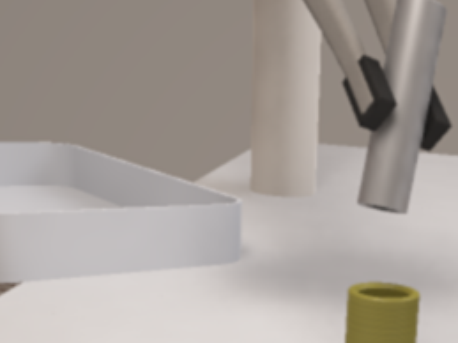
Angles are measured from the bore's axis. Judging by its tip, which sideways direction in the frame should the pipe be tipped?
Right
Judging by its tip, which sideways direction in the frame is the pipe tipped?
Left
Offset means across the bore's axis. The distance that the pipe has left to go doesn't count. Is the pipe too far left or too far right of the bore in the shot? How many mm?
Left, 2 mm
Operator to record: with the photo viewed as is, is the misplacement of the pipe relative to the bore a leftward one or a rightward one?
Leftward
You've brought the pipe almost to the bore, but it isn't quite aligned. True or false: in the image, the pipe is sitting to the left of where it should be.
True
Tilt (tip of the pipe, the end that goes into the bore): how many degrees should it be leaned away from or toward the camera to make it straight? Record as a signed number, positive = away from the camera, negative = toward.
15°
